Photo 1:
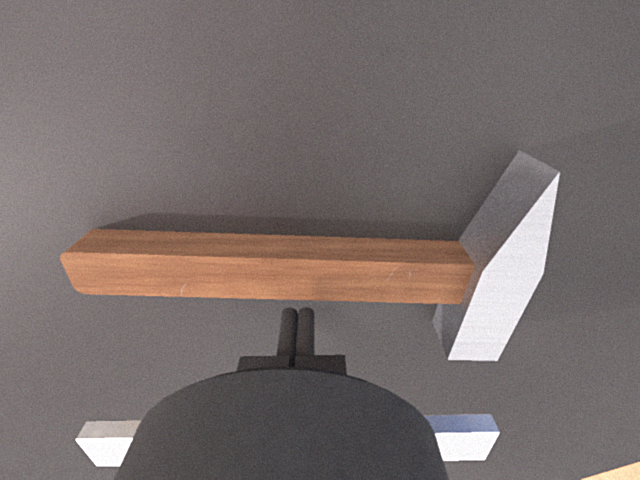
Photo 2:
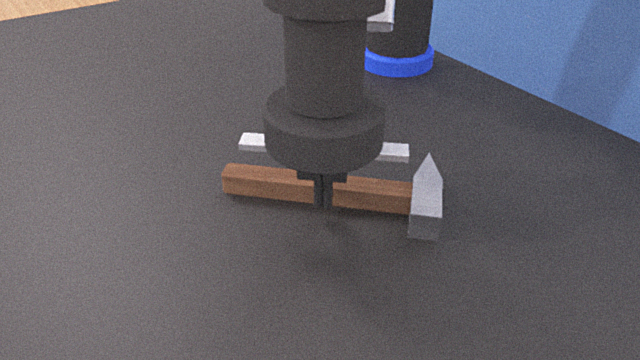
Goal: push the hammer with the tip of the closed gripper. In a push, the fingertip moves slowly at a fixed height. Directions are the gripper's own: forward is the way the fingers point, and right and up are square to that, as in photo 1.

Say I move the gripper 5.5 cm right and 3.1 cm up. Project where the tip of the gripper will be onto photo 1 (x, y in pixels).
(435, 256)

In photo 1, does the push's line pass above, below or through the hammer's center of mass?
Above it

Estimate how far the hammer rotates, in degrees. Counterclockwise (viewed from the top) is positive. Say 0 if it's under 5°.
-39
